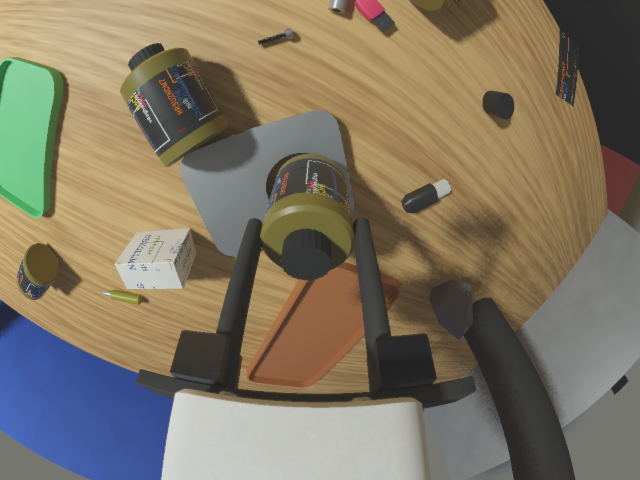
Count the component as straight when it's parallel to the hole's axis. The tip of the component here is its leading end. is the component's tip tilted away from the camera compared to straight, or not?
no

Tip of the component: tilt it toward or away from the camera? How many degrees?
Away, 7°

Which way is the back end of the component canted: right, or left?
It's canted left.

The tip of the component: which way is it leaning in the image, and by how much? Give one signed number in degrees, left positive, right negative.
-11°

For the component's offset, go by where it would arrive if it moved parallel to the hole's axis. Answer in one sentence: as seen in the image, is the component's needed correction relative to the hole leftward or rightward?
Its needed correction is leftward.

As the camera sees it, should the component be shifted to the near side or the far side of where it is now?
the far side

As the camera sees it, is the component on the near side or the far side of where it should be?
the near side

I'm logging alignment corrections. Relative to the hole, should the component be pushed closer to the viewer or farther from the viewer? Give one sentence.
It should be pushed farther from the viewer.
